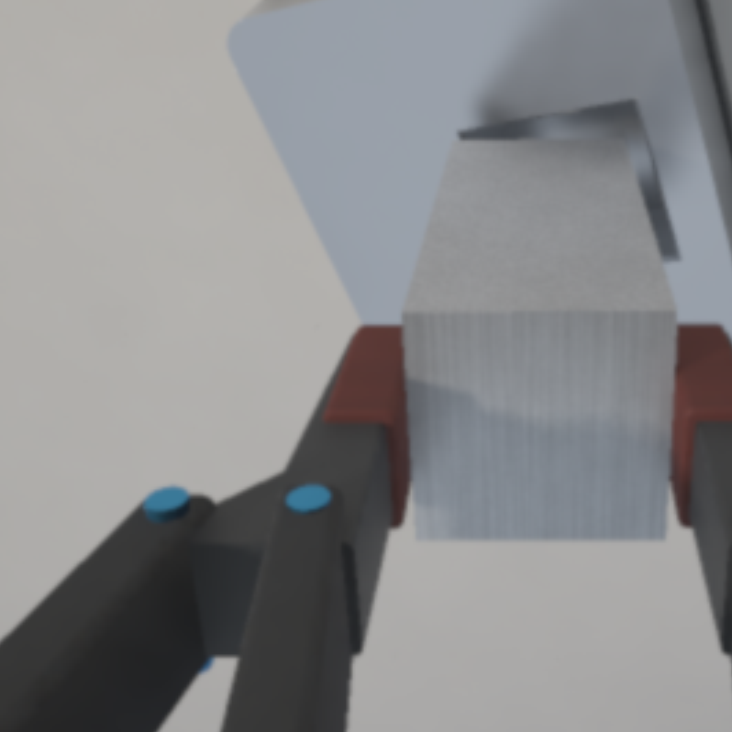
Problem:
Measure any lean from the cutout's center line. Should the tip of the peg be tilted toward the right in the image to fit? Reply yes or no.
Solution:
yes
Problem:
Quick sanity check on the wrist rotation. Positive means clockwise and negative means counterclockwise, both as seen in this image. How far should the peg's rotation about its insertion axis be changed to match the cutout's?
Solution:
-16°
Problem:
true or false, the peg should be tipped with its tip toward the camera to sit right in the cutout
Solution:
true
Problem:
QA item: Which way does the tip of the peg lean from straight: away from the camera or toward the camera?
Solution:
The tip leans 19° away from the camera.
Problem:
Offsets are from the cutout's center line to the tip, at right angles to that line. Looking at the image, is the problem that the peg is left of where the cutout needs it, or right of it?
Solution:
It's left of it.
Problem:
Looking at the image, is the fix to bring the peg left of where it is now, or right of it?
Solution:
The fix is to bring it right.
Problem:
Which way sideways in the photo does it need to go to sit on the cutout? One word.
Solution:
right
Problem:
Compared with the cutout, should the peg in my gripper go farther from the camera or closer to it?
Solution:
It should go closer to the camera.
